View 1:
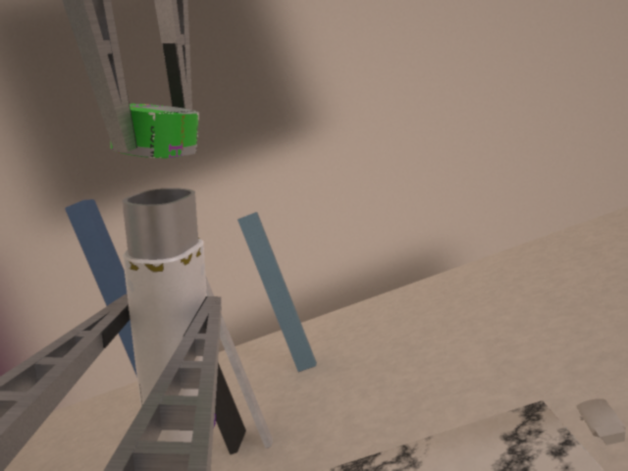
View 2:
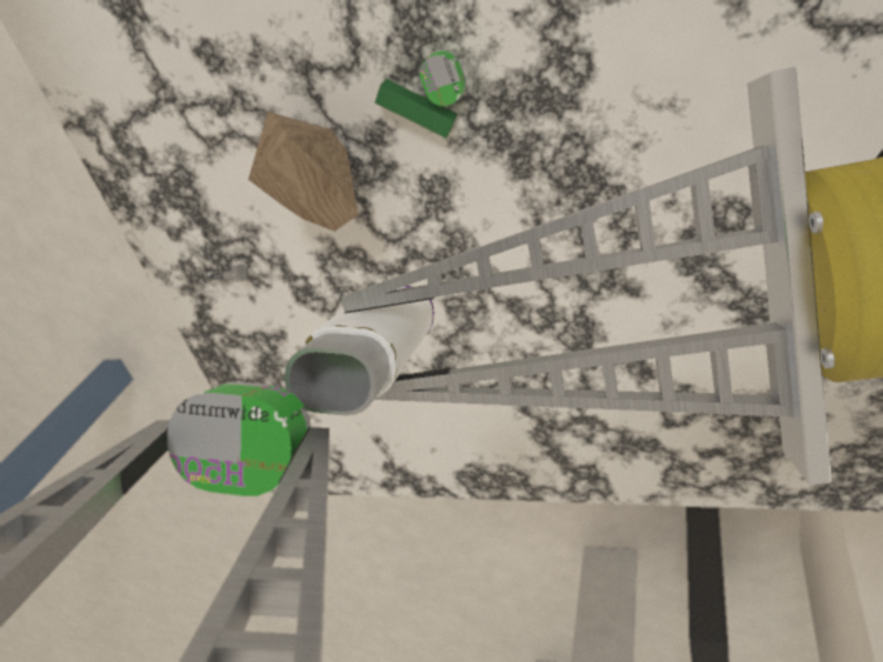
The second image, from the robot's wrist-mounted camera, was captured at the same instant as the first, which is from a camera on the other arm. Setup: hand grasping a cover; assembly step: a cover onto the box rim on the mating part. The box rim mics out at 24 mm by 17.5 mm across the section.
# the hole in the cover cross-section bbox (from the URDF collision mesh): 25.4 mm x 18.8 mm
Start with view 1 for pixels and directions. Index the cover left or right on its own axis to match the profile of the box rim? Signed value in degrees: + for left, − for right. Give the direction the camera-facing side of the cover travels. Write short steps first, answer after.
Across its leading end, its midline runs from (124, 144) to (187, 155)
Matched to the box rim, that would run from (124, 144) to (187, 155)
So it's rolled about 0°
So: 0

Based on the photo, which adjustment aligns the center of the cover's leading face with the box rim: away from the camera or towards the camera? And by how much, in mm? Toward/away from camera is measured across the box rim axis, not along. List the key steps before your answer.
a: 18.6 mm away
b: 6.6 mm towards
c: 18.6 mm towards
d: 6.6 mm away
View 1: leading end at (155, 150), box rim at (160, 196)
View 2: leading end at (254, 429), box rim at (329, 382)
Let g be the gap along the axis, d the offset away from view 1's camera, and s the offset to the right in view 1
s ≈ -0.1 mm
In view 1 it looks 15.2 mm out along the axis: 0.98 g + 0.22 d = 15.2
In view 2 it looks 21.0 mm out along the axis: 0.42 g + 0.87 d - 0.25 s = 21.0
Solving: g = 11.3 mm, d = 18.6 mm
So: c

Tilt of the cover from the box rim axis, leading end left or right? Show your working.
Leading end at (155, 150)
10 mm back along its center line: (156, 119)
If it were straight, that would be at (152, 119)
The difference has a component of 3.6 px right
At about 3.2 px/mm, that's 3.6 / 3.2 = 1.1 mm
Its back end leans asin(1.1 / 10) = 6° that way, so its leading end points left
So: left
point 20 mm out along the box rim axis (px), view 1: (154, 129)
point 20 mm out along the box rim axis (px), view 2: (303, 408)
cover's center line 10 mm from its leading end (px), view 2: (235, 440)
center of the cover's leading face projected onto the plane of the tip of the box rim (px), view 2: (271, 413)
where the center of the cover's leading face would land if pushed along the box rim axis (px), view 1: (158, 184)

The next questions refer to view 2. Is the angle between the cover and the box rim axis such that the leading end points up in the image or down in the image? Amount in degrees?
down, 7°
